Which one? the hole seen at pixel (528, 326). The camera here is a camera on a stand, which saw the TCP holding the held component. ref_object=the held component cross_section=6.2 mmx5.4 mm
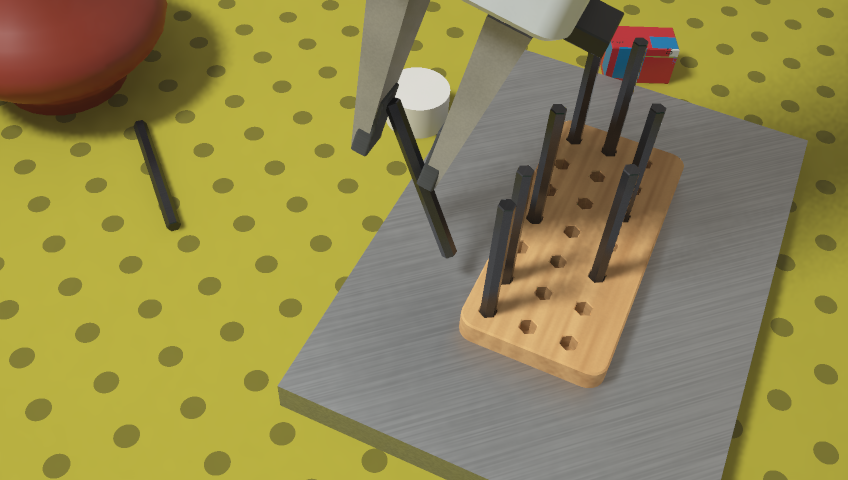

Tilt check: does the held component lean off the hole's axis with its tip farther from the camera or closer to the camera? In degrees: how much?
Closer, 15 deg

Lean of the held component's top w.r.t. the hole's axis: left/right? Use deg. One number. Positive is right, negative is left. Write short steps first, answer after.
Tip at (449, 254)
50 mm back along its center line: (407, 142)
If it were straight, that would be at (460, 163)
The difference has a component of 58.5 px left
At about 2.85 px/mm, that's 58.5 / 2.85 = 20.5 mm
Its top leans asin(20.5 / 50) = 24° that way, so its tip points right
=> -24

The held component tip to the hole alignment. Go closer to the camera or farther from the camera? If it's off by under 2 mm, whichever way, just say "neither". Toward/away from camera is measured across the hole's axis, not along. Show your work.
Tip at (449, 254), hole at (528, 326)
Gap along the axis ≈ 3.9 mm
Pushed straight in, it lands at (449, 260)
Its miss has a component of 50.5 px farther from the camera
Scale that way ≈ 2.12 px/mm
Offset = 50.5 / 2.12 = 23.8 mm
=> Closer

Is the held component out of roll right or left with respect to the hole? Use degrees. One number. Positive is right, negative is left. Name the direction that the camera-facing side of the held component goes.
1

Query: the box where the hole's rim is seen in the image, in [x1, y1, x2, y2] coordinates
[519, 319, 537, 333]

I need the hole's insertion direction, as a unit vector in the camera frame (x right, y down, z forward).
[-0.05, 0.63, 0.77]

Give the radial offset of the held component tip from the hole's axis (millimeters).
41.2 mm
